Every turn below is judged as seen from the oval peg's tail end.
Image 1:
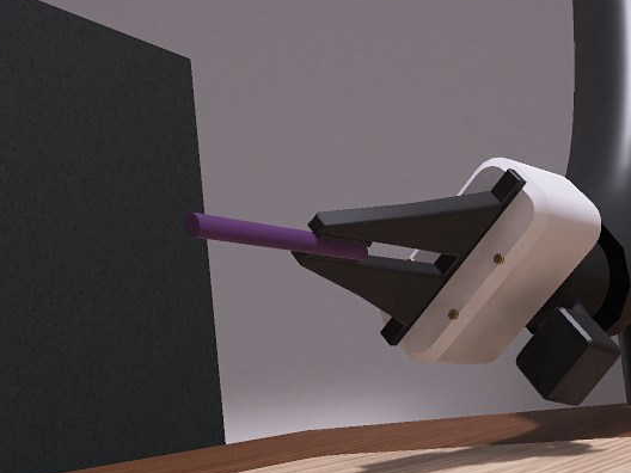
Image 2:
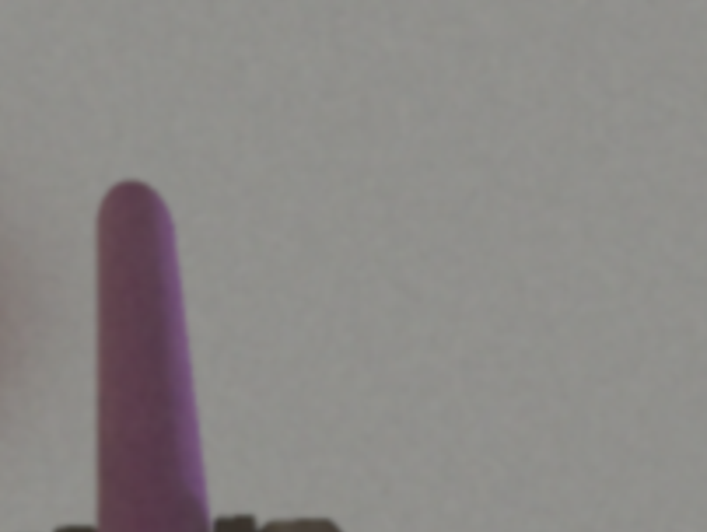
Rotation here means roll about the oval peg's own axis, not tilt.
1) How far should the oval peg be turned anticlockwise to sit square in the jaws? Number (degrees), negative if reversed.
-6

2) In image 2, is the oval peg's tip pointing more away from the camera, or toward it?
Away

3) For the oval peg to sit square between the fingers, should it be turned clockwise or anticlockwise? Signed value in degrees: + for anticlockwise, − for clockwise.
-6
